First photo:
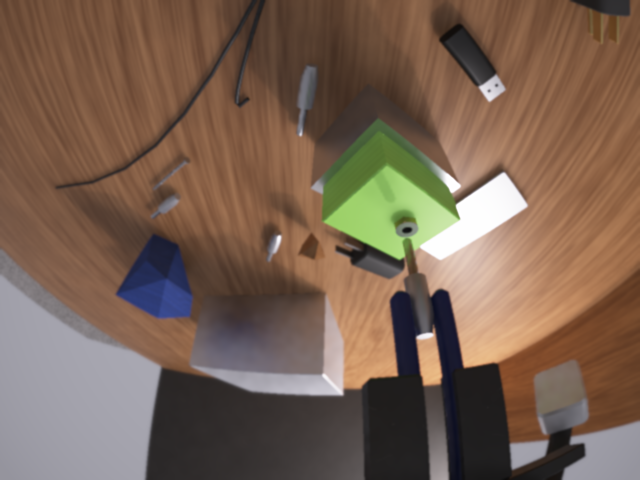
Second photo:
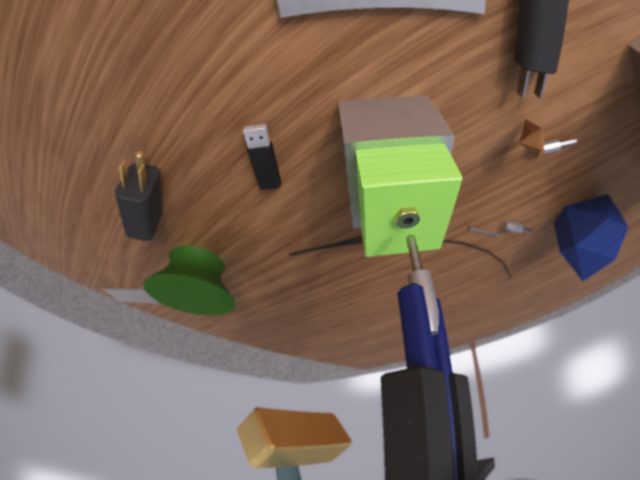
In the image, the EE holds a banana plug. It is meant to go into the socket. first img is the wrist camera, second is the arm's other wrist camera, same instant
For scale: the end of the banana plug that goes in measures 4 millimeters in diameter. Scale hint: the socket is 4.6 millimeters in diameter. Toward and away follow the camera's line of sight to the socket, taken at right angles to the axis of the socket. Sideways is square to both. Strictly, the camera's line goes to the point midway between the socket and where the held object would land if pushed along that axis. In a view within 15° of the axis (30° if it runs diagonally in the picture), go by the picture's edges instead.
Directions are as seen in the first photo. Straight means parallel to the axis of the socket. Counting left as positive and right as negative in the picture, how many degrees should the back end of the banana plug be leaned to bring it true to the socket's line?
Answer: 2°
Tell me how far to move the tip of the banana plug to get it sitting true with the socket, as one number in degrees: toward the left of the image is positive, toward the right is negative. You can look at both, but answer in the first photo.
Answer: -2°
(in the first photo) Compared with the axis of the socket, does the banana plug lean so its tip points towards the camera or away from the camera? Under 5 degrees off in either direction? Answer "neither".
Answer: neither
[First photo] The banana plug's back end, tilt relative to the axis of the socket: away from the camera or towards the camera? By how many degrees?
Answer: 1 degree away
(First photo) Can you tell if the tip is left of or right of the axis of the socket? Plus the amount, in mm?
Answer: 0.9 mm left
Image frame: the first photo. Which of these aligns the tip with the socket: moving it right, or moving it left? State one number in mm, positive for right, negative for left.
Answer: 0.9
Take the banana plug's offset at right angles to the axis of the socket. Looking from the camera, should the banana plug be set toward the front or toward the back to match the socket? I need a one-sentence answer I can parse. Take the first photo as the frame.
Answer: It should be set toward the back.
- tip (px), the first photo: [406, 239]
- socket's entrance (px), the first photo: [407, 230]
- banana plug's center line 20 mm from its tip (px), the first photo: [415, 283]
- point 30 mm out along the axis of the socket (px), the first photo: [418, 294]
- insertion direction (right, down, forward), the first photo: [0.03, -0.80, 0.60]
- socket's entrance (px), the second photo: [408, 221]
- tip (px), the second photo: [410, 236]
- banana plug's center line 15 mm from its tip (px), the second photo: [417, 268]
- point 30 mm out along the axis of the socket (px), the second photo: [424, 287]
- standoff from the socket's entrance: 6.3 mm
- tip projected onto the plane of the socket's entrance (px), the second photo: [407, 224]
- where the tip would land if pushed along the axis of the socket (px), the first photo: [404, 227]
